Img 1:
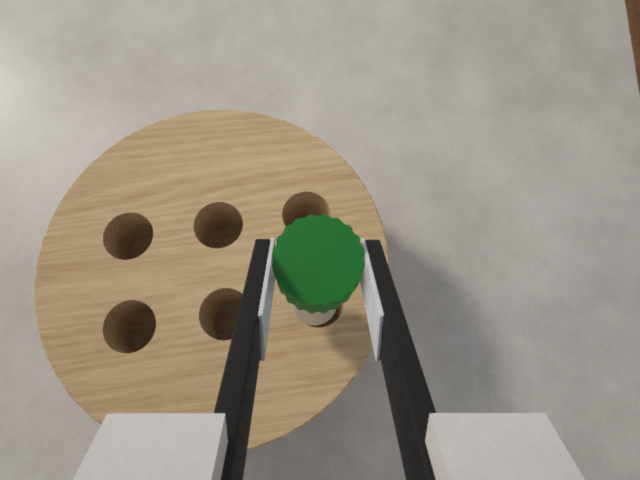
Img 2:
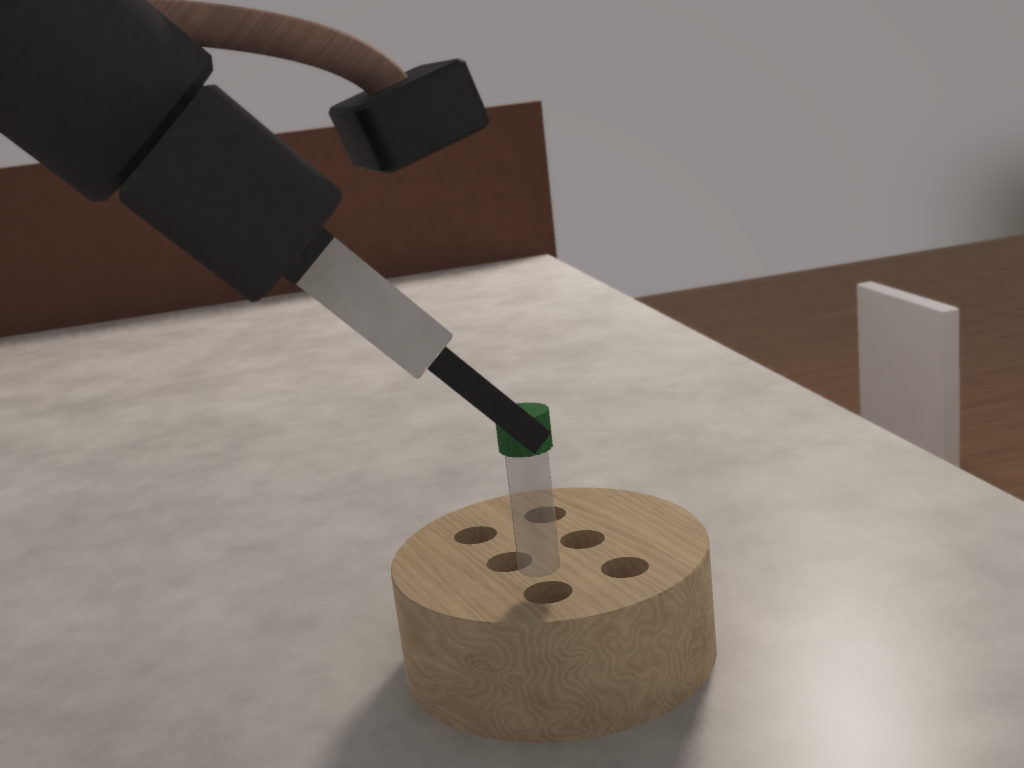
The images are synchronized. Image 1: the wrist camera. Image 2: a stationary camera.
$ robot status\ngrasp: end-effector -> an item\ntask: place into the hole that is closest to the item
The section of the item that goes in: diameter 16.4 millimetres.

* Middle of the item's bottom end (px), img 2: (539, 568)
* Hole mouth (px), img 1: (318, 301)
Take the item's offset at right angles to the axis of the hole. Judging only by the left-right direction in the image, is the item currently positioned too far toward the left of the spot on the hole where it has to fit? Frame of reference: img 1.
Yes
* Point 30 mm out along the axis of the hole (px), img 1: (320, 286)
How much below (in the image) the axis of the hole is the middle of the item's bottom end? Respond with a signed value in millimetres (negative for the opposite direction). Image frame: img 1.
+2
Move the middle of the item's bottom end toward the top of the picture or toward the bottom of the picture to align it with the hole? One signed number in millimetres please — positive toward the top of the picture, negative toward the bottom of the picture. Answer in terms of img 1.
+2
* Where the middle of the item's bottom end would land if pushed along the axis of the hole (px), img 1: (313, 306)
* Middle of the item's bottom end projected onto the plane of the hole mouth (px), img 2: (542, 591)
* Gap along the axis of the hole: 10 mm
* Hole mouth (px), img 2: (547, 592)
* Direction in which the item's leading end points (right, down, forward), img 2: [0.11, 0.95, 0.28]
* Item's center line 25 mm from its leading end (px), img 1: (315, 289)
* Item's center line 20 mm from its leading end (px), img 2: (534, 520)
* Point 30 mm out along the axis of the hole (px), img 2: (539, 520)
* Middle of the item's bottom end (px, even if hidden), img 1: (313, 302)
